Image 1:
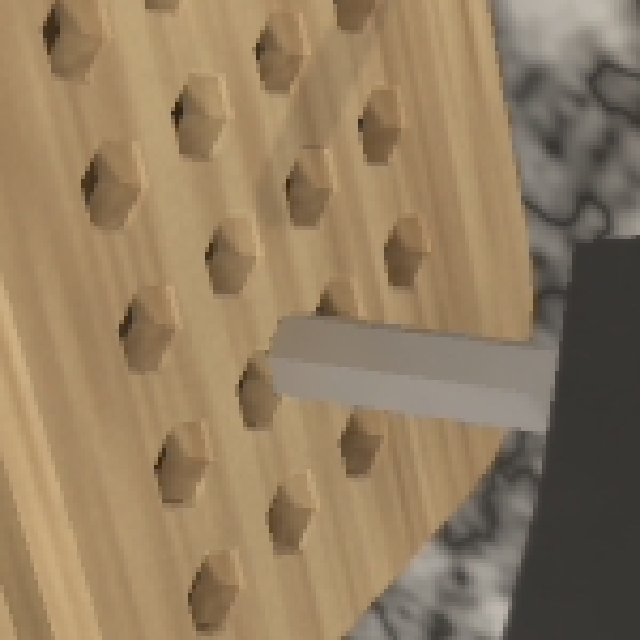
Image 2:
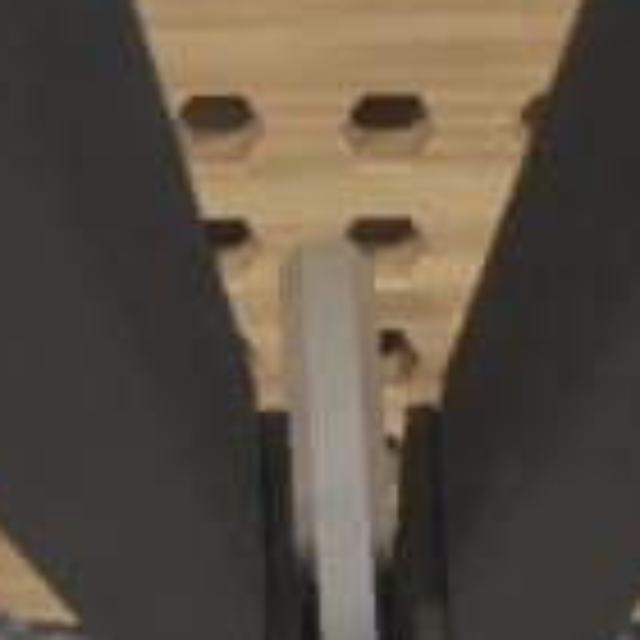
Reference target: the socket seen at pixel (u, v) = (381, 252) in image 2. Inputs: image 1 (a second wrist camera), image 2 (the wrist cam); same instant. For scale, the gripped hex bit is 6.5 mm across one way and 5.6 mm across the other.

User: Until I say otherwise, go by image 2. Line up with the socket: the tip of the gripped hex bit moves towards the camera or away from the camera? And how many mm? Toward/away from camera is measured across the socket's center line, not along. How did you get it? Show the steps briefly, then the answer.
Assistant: Image 2: tip at [325, 265], socket at [381, 252]
Image 1: tip at [286, 352], socket at [234, 255]
Let g be the gap along the axis, d the offset away from image 2's camera, and s the offset to the right in image 2
s ≈ -3.9 mm
In image 2 it looks 0.5 mm out along the axis: 0.66 g + 0.75 d + 0.01 s = 0.5
In image 1 it looks 6.3 mm across the axis (down is positive): -0.64 d - 0.77 s = 6.3
Solving: g = 6.7 mm, d = -5.2 mm
So: Away, 5.2 mm
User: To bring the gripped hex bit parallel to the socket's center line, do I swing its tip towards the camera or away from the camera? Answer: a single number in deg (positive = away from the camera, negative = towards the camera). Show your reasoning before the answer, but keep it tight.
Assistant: Tip at [325, 265]
30 mm back along its center line: [346, 611]
If it were straight, that would be at [346, 597]
The difference has a component of 14.0 px away from the camera
At about 11.1 px/mm, that's 14.0 / 11.1 = 1.3 mm
Its tail end leans asin(1.3 / 30) = 2° that way, so its tip points towards the camera
So: 2
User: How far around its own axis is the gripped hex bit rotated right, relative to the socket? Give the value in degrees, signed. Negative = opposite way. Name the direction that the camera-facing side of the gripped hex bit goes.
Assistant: -2
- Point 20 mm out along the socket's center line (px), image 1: [469, 291]
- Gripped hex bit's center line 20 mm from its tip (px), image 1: [535, 387]
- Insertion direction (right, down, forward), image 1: [-0.88, -0.12, 0.46]
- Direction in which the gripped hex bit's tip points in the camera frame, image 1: [-0.90, -0.10, 0.42]
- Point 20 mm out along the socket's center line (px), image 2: [398, 456]
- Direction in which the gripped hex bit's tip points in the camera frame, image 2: [-0.03, -0.80, 0.60]
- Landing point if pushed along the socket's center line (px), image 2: [321, 199]
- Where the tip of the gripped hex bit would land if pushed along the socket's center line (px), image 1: [209, 339]
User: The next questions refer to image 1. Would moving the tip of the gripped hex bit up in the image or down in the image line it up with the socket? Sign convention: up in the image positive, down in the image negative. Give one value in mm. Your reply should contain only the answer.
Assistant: 6.3
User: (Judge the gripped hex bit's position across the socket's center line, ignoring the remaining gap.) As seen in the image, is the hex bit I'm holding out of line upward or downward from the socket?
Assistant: downward
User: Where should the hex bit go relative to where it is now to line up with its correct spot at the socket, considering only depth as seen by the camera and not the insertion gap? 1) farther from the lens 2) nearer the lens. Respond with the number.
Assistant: 1
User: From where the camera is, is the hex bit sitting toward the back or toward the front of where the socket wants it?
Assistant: front
